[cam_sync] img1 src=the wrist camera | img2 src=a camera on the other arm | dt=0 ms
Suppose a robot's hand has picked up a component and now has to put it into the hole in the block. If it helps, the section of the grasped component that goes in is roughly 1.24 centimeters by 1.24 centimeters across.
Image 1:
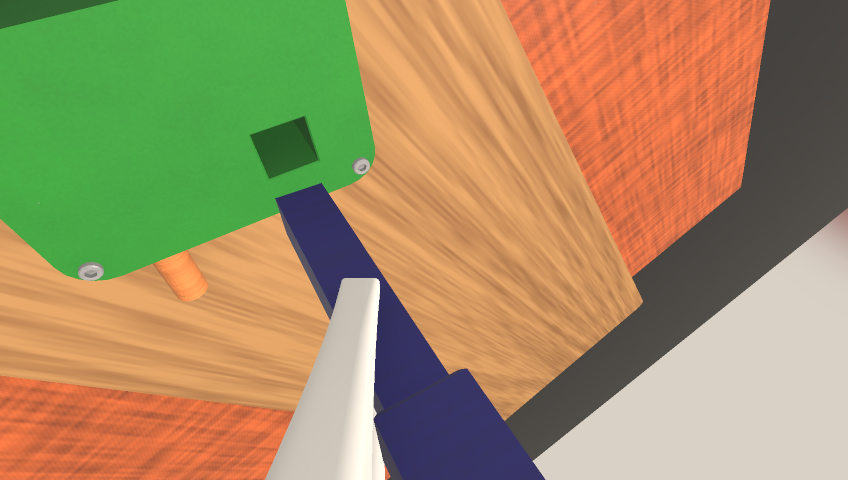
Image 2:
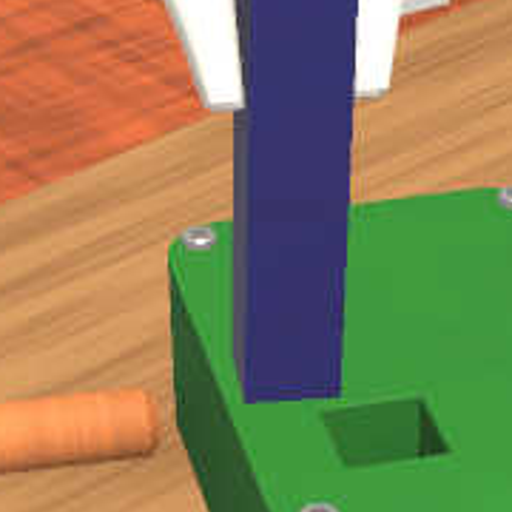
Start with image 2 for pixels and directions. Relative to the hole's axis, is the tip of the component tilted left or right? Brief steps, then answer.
Tip at (285, 375)
50 mm back along its center line: (294, 16)
If it were straight, that would be at (280, 14)
The difference has a component of 14.8 px right
At about 8.56 px/mm, that's 14.8 / 8.56 = 1.7 mm
Its back end leans asin(1.7 / 50) = 2° that way, so its tip points left
Final answer: left
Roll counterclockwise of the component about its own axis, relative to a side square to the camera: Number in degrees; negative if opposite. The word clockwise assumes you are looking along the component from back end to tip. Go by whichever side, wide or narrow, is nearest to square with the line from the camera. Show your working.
Across its tip, its midline runs from (237, 378) to (332, 372)
Square to the camera, that would run from (237, 374) to (332, 376)
So it's rolled about 10° counterclockwise
Final answer: 10
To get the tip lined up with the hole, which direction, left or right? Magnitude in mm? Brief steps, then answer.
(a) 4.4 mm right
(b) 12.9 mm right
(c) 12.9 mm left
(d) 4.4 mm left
Tip at (285, 375), hole at (383, 429)
Gap along the axis ≈ 9.2 mm
Pushed straight in, it lands at (285, 434)
Its miss has a component of 98.0 px left
Scale that way ≈ 7.58 px/mm
Offset = 98.0 / 7.58 = 12.9 mm
Final answer: b
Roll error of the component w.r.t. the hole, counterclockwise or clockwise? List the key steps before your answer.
Across its tip, its midline runs from (237, 378) to (332, 372)
Matched to the hole, that would run from (238, 380) to (331, 370)
So it's rolled about 5° clockwise
Final answer: clockwise
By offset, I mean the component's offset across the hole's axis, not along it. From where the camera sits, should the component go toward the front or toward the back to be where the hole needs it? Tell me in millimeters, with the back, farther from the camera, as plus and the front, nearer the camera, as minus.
+1.1 mm
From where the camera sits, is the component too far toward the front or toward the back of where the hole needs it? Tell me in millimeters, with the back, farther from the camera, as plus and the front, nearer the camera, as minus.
-1.1 mm
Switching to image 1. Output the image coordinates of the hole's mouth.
(286, 149)
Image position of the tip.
(303, 208)
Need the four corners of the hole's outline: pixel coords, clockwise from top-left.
(250, 135), (304, 117), (318, 161), (269, 179)
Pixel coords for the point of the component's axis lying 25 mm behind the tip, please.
(337, 267)
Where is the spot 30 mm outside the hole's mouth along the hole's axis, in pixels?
(325, 217)
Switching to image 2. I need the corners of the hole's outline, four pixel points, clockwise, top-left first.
(319, 408), (420, 394), (450, 451), (345, 466)
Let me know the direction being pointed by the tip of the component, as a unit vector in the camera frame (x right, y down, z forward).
[-0.02, 0.79, 0.62]
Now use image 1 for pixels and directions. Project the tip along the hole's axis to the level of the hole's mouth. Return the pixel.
(293, 189)
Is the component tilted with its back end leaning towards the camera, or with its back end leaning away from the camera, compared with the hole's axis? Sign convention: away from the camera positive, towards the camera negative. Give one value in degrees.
-2
